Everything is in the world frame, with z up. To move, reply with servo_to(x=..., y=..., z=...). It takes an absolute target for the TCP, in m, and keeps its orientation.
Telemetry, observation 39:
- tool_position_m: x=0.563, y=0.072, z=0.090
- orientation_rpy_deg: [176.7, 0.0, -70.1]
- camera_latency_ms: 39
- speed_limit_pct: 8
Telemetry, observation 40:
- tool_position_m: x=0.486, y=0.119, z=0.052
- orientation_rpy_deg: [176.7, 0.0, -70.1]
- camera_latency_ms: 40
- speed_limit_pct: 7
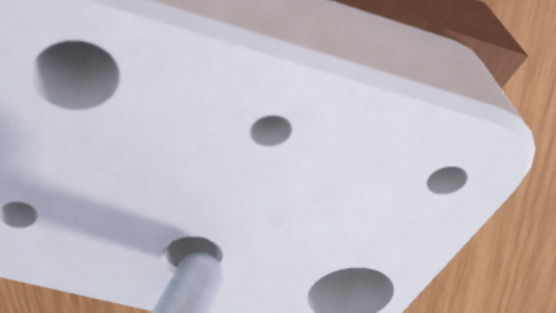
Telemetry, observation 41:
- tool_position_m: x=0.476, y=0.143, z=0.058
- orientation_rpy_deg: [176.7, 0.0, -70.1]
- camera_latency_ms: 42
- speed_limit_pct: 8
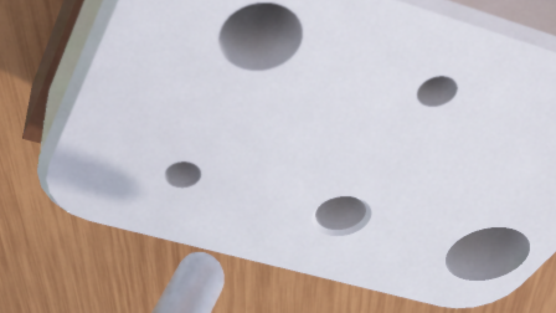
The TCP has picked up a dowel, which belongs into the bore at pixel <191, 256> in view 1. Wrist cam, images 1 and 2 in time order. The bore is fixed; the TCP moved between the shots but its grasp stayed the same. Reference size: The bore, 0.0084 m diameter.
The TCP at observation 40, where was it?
x=0.486, y=0.119, z=0.052
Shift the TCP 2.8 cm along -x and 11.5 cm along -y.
servo_to(x=0.448, y=0.028, z=0.058)
